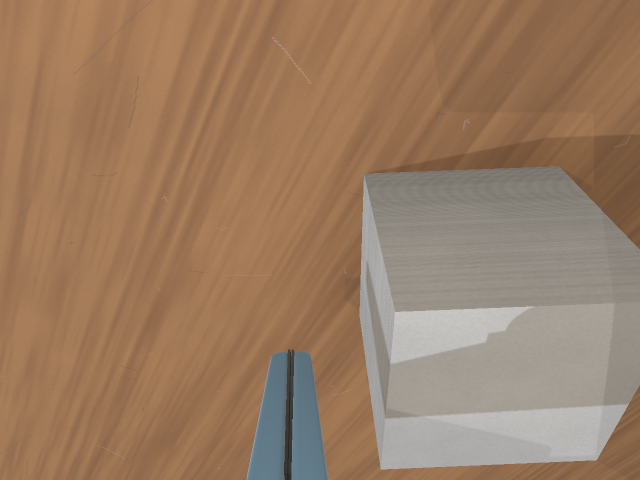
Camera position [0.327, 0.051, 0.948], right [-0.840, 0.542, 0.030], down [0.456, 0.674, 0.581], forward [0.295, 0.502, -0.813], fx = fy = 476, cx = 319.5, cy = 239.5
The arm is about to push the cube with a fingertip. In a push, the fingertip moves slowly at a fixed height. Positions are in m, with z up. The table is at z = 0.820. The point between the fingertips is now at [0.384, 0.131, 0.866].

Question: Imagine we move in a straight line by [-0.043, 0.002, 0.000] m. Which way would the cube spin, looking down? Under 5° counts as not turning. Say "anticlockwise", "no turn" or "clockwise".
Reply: clockwise

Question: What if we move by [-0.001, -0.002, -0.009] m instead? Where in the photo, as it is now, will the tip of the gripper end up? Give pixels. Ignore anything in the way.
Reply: [292, 329]

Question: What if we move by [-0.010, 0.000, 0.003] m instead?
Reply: [324, 357]

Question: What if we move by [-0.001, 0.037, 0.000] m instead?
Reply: [364, 429]
